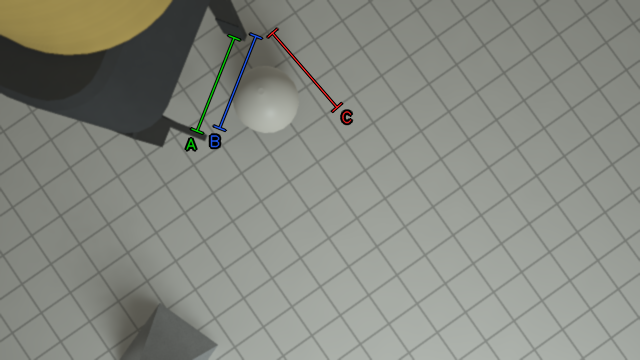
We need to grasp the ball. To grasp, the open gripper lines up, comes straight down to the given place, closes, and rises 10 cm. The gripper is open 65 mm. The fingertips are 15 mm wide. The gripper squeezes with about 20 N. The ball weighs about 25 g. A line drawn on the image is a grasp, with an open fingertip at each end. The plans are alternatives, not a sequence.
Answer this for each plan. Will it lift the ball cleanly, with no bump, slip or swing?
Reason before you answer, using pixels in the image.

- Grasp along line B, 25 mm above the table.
Open fingertips: (219, 128) and (255, 36)
Way in: clear.
The fingers overlap it by 13 mm from their tips.
They meet a corner or a slope.
That's too steep for friction to hold.
Answer: No.

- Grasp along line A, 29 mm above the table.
Open fingertips: (197, 131) and (234, 37)
Way in: clear.
Between the pads: nothing. They close 5 mm to the side of it.
Answer: No.
